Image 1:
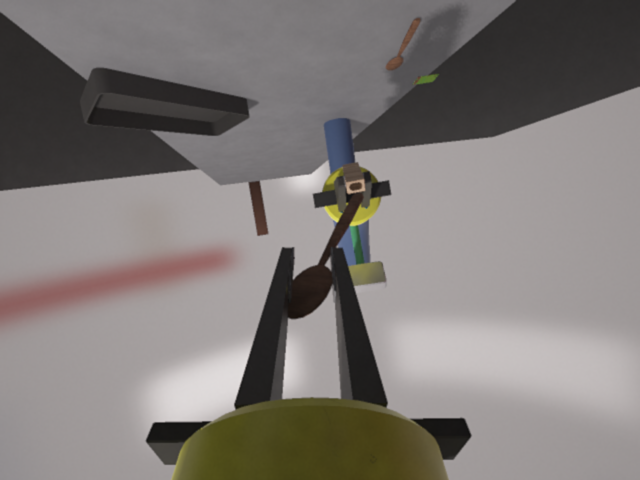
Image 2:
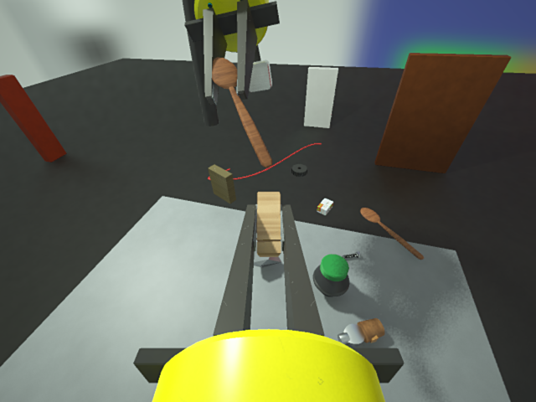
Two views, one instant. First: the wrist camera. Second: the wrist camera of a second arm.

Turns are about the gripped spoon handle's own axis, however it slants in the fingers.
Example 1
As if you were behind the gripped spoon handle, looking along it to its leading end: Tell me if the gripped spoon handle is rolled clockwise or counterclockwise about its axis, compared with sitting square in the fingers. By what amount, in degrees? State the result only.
counterclockwise, 17.9°
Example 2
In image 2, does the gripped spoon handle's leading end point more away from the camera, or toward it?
toward
